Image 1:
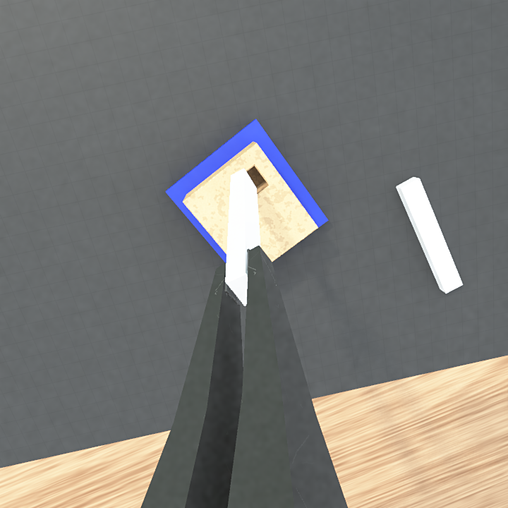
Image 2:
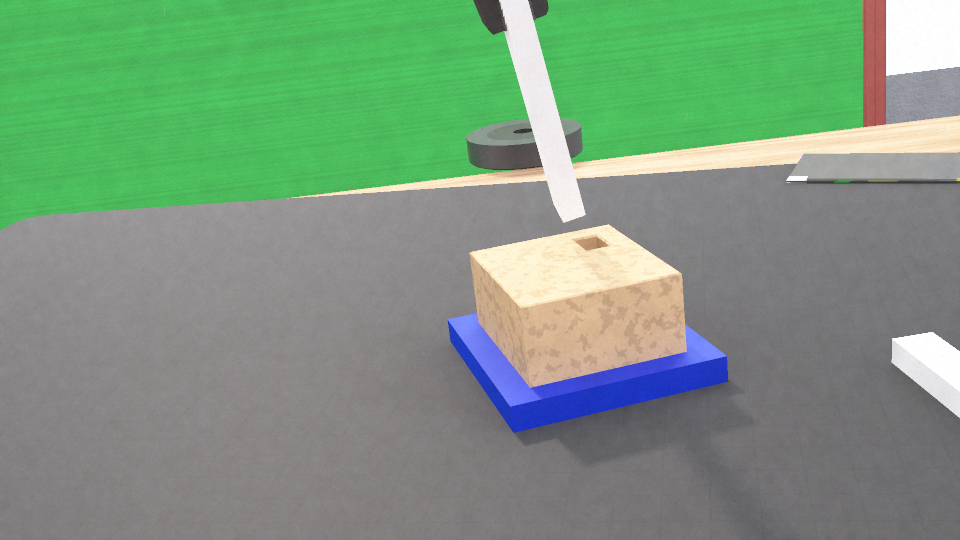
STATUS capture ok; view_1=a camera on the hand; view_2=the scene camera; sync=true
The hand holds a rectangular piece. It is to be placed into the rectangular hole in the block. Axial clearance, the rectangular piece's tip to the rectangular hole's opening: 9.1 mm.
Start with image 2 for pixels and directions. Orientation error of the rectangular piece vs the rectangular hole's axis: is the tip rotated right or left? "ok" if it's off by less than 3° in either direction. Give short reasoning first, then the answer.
Tip at (569, 210)
50 mm back along its center line: (524, 47)
If it were straight, that would be at (552, 27)
The difference has a component of 28.2 px left
At about 3.92 px/mm, that's 28.2 / 3.92 = 7.2 mm
Its tail end leans asin(7.2 / 50) = 8° that way, so its tip points right
Final answer: Right
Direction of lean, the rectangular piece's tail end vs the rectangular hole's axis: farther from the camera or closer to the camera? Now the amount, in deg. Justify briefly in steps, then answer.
If it were straight, the rectangular piece would be seen about 74° from end-on
It's seen about 57° from end-on
Its tail end leans 74 - 57 = 17° closer to the camera, so its tip points farther from the camera
Final answer: Closer, 17°
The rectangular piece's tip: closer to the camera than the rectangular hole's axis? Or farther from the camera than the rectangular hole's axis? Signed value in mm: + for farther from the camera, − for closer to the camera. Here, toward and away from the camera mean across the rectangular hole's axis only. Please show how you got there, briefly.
Tip at (569, 210), rectangular hole at (592, 242)
Gap along the axis ≈ 9.1 mm
Pushed straight in, it lands at (572, 241)
Its miss has a component of 2.7 px farther from the camera
Scale that way ≈ 1.12 px/mm
Offset = 2.7 / 1.12 = 2.4 mm
Final answer: 2.4
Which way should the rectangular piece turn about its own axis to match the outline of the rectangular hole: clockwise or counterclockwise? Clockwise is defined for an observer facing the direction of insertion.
Counterclockwise
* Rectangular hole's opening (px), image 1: (255, 180)
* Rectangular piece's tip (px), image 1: (243, 181)
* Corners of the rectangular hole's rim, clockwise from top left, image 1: (242, 175), (254, 165), (269, 185), (257, 194)
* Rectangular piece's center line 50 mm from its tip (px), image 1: (244, 249)
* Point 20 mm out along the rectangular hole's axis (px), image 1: (259, 186)
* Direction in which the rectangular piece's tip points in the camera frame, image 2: [0.27, 0.78, 0.56]
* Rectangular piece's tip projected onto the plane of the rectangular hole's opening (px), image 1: (242, 179)
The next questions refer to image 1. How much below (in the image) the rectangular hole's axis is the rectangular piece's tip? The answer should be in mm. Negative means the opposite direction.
-0.6
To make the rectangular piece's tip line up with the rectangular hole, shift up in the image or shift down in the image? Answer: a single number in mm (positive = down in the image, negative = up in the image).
0.6
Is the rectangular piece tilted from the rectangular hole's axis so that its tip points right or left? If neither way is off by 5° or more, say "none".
none
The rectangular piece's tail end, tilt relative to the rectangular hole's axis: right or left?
Left
